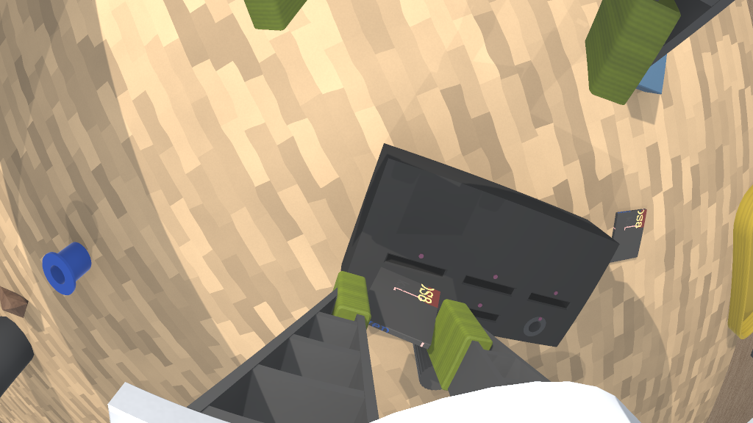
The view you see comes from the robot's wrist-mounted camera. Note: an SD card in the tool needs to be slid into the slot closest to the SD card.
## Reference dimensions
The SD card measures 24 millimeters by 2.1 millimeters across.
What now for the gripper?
Swing the SD card's back end 15 degrees to the right and 6 degrees away from the viewer, pivoting on its leading end. Move the SD card 4 mm to the right and 2 mm away from the viewer. Then slide it straight in.
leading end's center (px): (409, 281)
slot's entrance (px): (416, 266)
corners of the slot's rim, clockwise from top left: (388, 254), (445, 270), (442, 277), (385, 261)
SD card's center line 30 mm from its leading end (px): (394, 328)
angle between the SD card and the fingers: 20 degrees
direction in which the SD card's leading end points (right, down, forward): [0.24, -0.31, 0.92]
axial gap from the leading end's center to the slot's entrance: 14 mm
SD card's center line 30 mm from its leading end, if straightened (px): (420, 332)
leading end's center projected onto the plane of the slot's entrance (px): (406, 263)
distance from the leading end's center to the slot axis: 4 mm
